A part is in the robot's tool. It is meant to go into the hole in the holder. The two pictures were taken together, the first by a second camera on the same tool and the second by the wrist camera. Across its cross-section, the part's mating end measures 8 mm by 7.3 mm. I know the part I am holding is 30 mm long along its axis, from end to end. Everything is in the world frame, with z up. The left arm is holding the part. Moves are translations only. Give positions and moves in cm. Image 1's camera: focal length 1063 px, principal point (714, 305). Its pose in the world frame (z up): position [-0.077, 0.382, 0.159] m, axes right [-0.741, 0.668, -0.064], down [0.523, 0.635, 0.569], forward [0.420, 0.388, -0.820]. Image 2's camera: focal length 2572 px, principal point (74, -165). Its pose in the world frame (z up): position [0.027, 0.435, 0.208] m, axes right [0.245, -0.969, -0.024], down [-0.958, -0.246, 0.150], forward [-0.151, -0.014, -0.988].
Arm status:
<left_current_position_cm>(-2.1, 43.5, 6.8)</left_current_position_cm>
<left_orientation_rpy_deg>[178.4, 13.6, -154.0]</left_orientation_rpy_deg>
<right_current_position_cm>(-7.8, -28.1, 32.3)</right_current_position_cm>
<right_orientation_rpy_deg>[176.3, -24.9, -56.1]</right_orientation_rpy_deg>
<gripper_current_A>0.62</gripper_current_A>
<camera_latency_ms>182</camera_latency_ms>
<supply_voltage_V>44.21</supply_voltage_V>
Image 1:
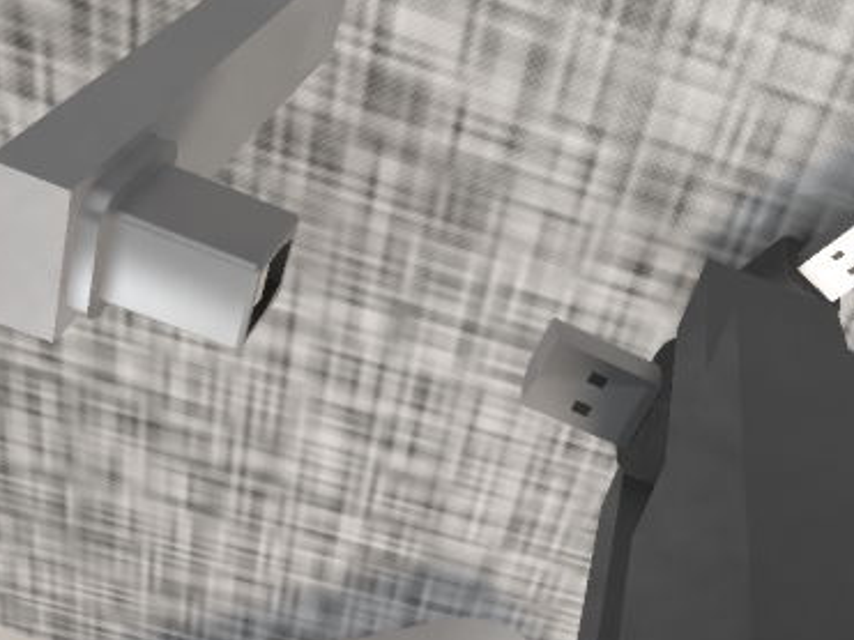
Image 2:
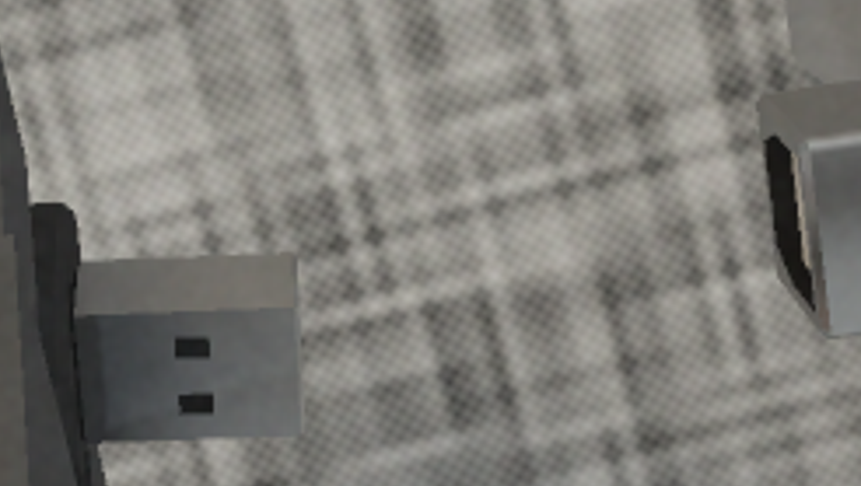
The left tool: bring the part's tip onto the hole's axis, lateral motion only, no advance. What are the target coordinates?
(-1.8, 43.6, 6.9)

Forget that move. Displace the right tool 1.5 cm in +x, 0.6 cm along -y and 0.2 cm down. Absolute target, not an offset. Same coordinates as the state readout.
(-6.3, -28.7, 32.1)
